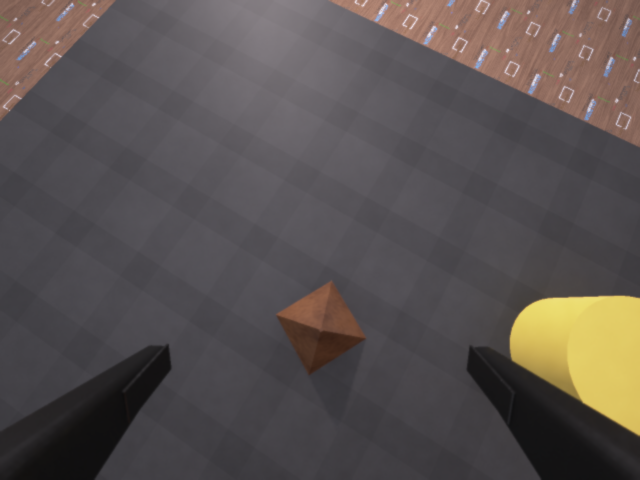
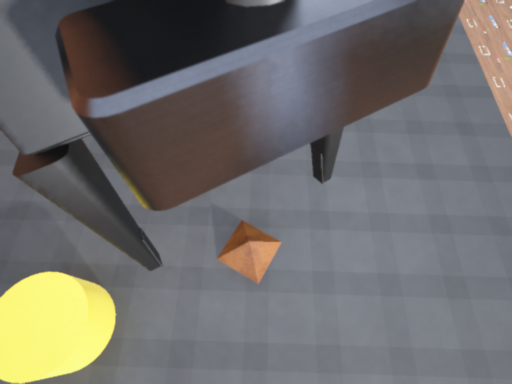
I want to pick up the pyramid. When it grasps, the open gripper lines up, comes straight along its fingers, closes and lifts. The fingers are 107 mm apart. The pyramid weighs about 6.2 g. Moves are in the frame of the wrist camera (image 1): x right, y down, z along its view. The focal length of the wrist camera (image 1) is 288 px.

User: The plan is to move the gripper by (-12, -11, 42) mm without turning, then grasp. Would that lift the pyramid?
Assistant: No

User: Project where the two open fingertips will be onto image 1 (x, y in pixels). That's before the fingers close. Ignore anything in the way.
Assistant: (190, 300) and (401, 301)

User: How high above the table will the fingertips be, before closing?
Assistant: 14 mm
